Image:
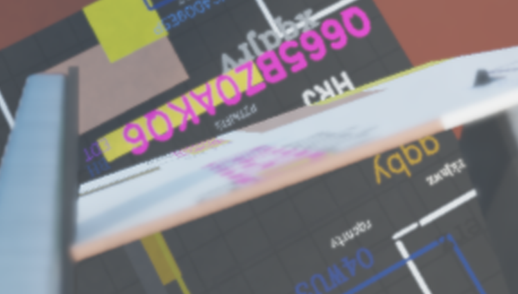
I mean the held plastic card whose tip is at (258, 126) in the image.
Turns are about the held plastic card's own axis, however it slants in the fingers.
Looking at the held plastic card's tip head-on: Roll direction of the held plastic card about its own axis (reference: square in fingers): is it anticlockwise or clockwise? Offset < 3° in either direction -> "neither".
clockwise
